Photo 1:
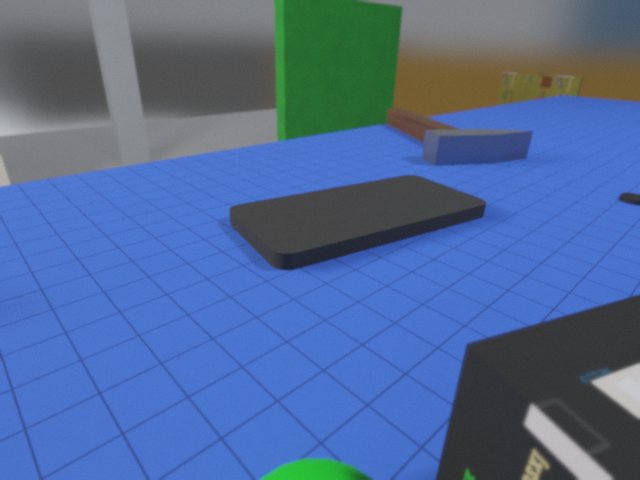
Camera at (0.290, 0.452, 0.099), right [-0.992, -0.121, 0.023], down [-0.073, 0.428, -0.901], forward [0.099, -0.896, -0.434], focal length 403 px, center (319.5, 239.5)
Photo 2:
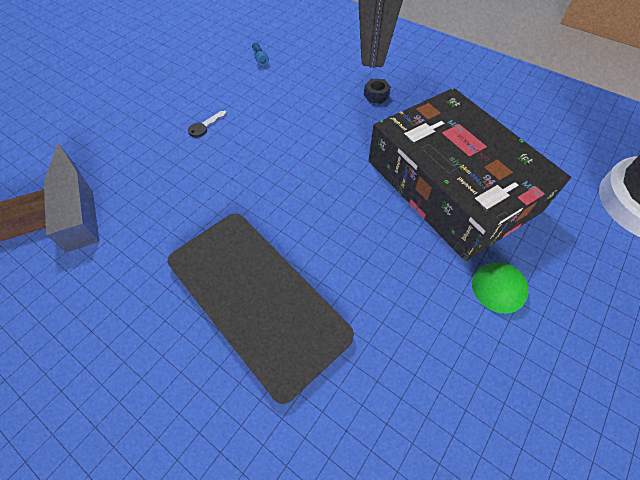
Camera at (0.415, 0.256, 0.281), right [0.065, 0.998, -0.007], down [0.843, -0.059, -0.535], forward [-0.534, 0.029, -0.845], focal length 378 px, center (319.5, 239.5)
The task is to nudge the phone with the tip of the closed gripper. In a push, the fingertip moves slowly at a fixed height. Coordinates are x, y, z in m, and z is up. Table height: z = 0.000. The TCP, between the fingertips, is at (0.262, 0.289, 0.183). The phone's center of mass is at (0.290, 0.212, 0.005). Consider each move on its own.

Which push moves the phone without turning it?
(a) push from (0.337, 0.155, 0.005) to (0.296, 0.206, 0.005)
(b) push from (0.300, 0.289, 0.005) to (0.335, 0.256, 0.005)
(a)

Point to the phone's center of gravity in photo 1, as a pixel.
(362, 211)

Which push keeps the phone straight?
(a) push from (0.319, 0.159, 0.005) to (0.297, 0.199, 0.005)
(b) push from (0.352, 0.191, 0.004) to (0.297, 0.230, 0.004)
(a)

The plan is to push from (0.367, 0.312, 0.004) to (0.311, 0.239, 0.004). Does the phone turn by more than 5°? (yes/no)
no

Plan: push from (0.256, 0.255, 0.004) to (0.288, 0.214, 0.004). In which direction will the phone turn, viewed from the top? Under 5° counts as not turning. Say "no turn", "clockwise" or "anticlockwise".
no turn

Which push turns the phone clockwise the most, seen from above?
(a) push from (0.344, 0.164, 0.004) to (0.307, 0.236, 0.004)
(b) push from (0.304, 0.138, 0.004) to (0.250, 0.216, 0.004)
(b)
